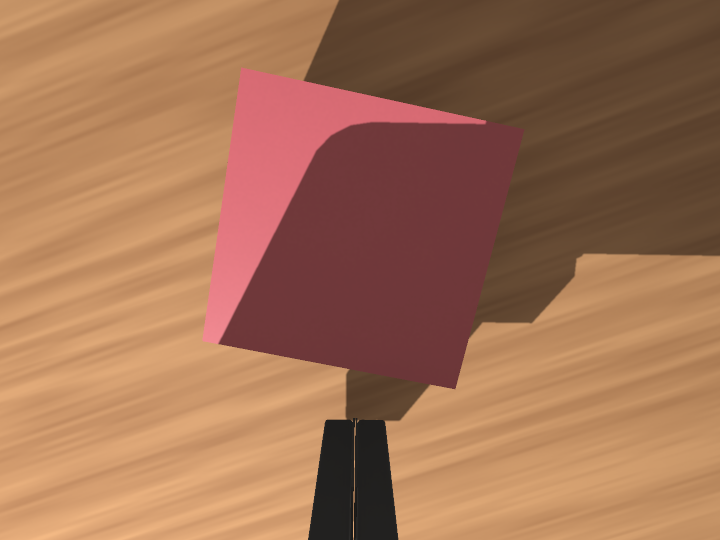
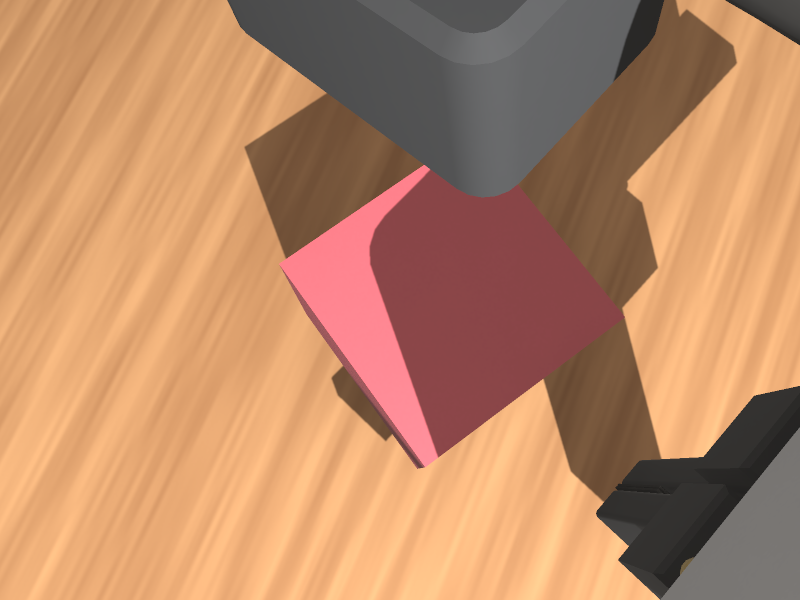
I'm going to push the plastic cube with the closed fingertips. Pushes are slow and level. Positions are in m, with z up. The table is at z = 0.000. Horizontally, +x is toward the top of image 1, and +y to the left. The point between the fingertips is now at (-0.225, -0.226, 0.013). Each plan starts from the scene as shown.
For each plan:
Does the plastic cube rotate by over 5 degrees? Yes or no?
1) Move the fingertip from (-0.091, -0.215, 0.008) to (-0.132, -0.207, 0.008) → Yes
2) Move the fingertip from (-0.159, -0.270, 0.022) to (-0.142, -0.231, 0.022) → Yes
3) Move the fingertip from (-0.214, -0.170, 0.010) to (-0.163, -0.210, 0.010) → Yes
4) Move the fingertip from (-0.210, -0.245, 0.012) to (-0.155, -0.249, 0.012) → Yes
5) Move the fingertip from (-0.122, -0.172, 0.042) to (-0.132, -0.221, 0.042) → Yes
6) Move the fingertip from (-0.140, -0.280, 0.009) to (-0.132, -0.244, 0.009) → Yes
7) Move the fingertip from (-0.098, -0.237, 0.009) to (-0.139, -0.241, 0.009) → Yes
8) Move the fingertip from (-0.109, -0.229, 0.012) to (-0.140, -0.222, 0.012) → Yes
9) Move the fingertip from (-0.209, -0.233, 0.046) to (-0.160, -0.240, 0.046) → Yes
